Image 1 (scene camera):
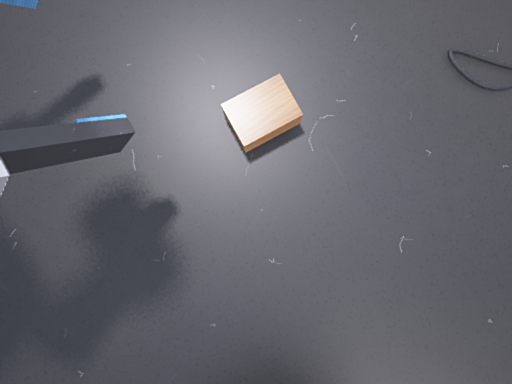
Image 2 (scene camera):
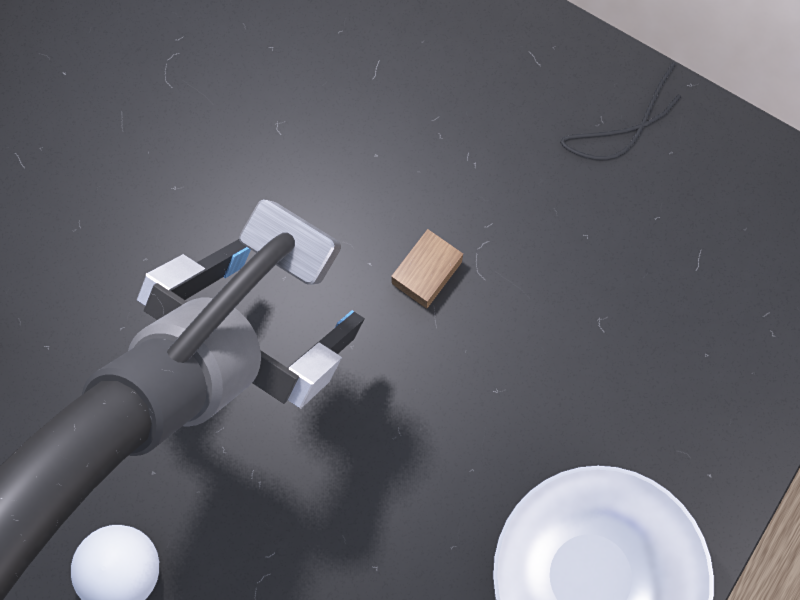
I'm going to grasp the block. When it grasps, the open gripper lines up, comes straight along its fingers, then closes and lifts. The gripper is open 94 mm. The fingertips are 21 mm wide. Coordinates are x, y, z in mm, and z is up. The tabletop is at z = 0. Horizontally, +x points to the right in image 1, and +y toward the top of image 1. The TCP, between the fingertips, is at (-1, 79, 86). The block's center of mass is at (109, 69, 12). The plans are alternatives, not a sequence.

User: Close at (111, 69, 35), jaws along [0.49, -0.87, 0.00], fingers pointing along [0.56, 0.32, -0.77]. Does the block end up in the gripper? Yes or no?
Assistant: No

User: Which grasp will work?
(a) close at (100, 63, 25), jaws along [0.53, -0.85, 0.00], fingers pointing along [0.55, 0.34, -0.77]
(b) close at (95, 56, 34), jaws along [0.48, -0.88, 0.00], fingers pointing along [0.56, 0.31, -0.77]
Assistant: (a)

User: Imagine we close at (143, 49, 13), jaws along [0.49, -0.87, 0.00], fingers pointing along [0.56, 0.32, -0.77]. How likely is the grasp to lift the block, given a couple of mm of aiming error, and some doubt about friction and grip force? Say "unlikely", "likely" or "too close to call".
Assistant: unlikely
